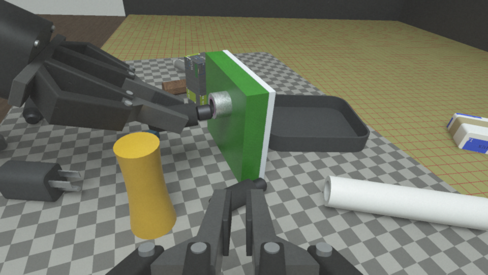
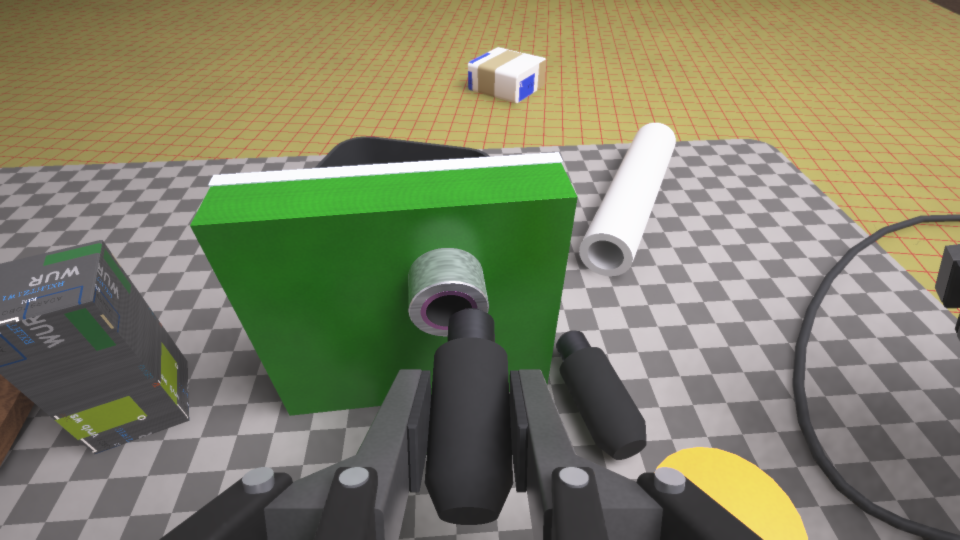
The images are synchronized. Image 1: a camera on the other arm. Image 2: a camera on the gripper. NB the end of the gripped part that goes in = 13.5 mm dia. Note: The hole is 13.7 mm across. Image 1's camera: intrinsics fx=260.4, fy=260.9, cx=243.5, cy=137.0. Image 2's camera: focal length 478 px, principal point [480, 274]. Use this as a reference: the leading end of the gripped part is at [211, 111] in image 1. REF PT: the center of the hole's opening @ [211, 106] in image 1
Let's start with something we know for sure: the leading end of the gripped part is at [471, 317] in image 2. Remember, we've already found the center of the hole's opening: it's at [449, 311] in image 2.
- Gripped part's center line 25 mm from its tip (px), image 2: [470, 394]
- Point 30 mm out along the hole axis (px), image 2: [458, 399]
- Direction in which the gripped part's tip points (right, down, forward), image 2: [0.00, -0.74, 0.67]
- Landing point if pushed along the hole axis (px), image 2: [470, 312]
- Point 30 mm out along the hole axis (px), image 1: [178, 111]

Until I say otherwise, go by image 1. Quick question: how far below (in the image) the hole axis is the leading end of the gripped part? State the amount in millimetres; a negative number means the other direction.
4

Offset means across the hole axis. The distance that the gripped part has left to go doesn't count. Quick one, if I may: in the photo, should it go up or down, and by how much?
Up, 4 mm
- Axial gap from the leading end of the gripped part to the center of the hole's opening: 2 mm

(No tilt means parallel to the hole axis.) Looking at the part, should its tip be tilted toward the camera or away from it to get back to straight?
away
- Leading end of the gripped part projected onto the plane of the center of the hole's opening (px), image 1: [214, 110]
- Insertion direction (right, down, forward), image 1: [0.91, -0.19, 0.36]

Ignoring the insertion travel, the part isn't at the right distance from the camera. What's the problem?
It's too close to the camera.

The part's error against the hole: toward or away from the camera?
Toward

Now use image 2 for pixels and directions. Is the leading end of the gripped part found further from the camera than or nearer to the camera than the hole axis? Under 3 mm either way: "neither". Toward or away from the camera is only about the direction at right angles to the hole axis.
neither

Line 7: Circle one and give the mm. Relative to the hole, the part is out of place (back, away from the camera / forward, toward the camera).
Back, away from the camera, 2 mm

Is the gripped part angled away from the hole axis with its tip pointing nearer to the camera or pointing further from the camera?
Nearer

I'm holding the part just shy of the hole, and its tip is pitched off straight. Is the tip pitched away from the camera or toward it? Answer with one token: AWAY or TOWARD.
TOWARD
